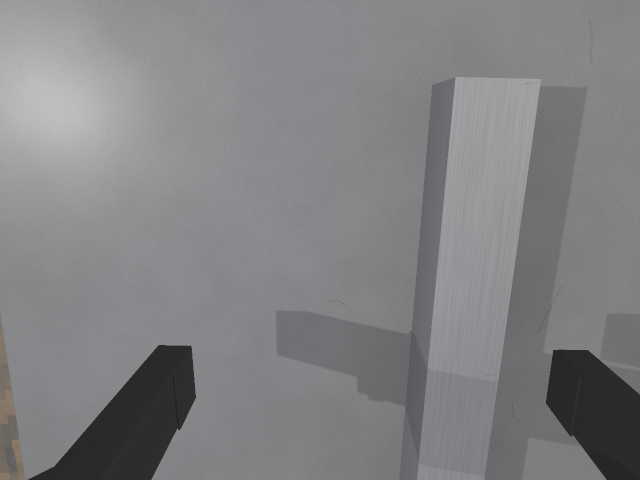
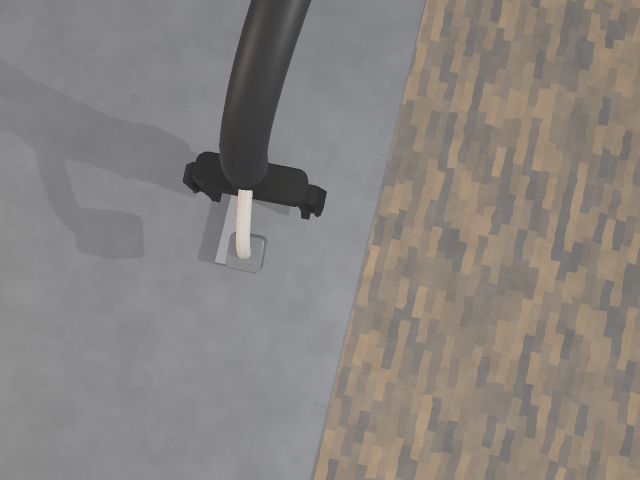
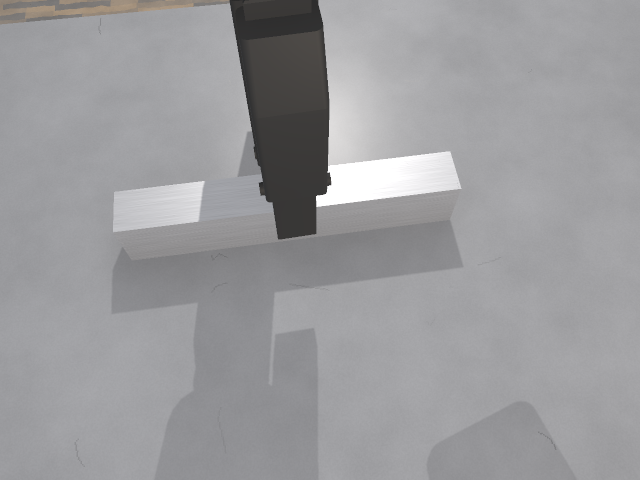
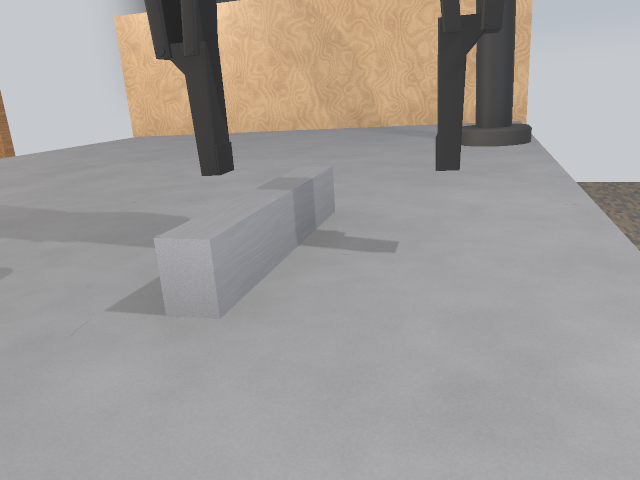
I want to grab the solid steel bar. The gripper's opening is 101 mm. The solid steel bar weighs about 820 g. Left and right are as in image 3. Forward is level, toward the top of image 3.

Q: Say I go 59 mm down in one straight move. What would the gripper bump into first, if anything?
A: The table
